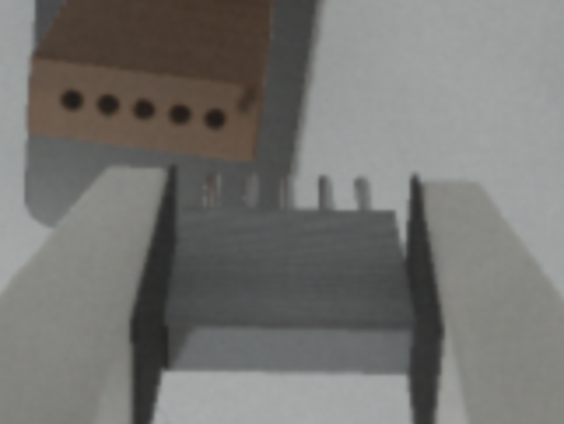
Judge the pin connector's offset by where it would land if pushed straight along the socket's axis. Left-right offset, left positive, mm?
-14.8 mm
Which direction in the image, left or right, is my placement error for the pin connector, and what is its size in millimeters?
Right, 14.8 mm
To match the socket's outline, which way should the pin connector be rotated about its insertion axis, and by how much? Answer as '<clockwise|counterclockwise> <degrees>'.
clockwise 5.7
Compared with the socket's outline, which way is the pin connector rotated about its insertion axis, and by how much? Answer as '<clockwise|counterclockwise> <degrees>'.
counterclockwise 5.7
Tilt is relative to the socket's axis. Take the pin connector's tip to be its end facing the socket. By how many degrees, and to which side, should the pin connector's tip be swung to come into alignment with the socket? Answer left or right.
1.8 degrees, right
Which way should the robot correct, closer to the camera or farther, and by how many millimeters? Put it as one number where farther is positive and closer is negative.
-2.2 mm
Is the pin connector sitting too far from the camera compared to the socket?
Yes
